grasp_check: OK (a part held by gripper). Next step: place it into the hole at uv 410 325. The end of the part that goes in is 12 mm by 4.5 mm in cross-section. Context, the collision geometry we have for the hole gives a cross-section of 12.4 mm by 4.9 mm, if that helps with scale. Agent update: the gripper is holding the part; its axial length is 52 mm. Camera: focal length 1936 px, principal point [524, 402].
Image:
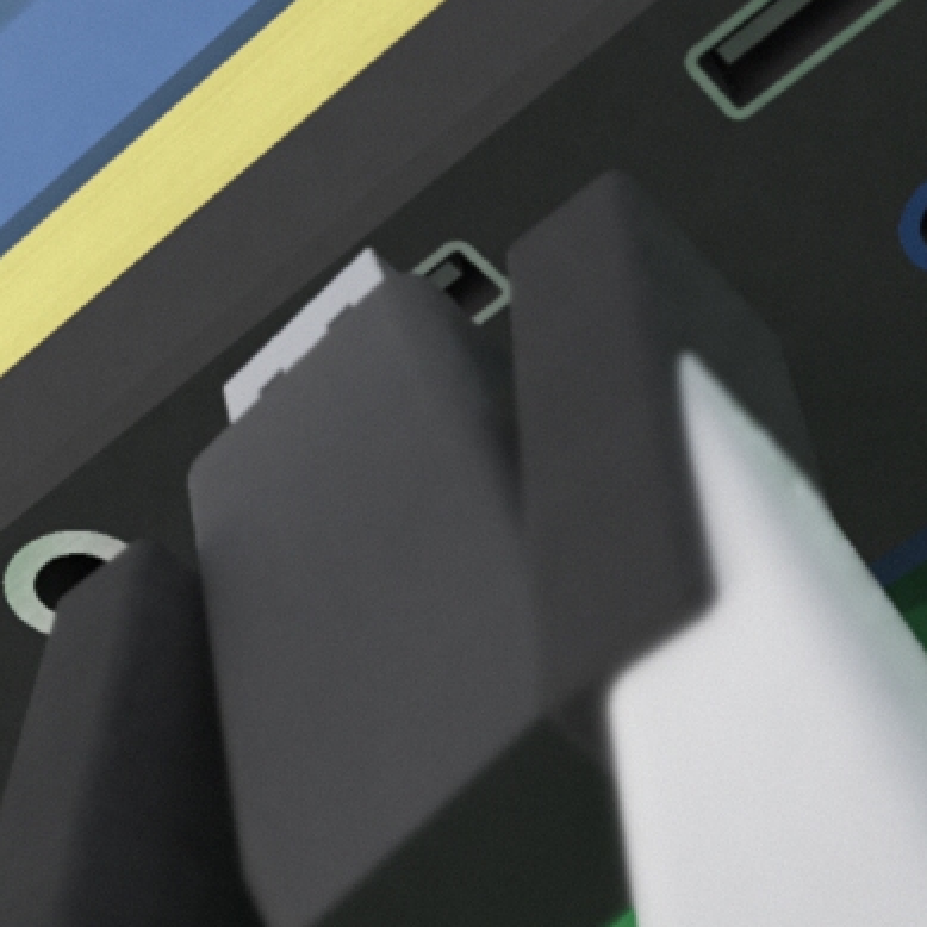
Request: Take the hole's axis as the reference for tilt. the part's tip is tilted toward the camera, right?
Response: no
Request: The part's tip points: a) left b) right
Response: a
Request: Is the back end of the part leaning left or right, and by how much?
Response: Right, 6°
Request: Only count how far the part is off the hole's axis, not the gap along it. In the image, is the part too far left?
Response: Yes
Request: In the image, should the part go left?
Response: No
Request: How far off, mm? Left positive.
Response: 5.5 mm
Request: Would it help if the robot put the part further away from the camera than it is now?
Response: Yes
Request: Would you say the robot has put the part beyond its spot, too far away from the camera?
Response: No
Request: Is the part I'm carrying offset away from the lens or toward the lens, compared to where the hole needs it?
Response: It's offset toward the lens.
